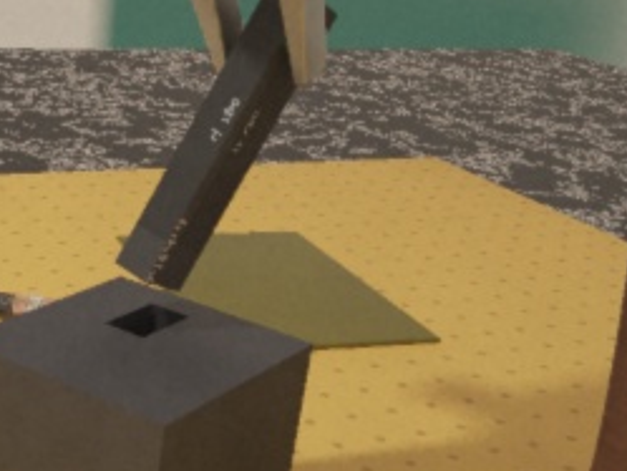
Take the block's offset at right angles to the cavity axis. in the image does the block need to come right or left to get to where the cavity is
right
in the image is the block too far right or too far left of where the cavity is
too far left
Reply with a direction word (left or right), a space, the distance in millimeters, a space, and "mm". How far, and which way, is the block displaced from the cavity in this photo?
left 1.4 mm
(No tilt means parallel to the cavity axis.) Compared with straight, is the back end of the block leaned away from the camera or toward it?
Away from the camera
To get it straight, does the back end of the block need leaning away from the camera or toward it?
Toward the camera
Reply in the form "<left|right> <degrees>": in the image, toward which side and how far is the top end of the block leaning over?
right 23
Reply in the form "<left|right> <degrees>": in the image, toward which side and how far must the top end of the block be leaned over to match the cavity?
left 23
